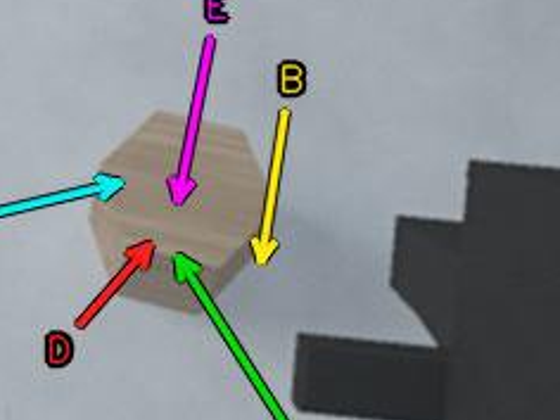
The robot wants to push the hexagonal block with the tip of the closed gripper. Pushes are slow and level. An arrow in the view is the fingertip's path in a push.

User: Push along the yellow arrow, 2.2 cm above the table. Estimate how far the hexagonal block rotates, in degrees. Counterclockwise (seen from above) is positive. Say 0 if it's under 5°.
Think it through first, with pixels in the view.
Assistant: The push goes from [284, 112] to [261, 260].
In the view, it goes mostly down.
The center of mass is at [177, 213]. Projected to the push's height, it's at [180, 204].
The push's line passes right of the center of mass.
Pushing down, right of the center of mass, turns it clockwise.
Answer: -27
